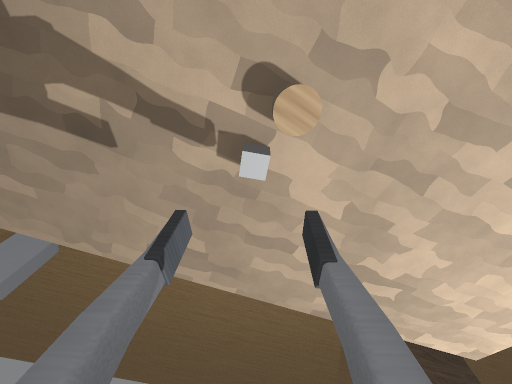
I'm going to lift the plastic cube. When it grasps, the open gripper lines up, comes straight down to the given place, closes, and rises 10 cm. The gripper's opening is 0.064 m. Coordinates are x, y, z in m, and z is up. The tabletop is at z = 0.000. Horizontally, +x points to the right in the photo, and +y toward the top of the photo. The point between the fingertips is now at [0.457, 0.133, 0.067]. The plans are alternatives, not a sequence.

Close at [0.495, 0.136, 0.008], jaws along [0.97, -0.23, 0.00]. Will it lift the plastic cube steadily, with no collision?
No

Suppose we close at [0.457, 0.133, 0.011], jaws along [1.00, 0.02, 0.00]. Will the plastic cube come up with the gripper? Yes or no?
Yes

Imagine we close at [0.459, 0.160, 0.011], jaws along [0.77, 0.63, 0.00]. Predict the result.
A finger hits the cylinder on the way in.
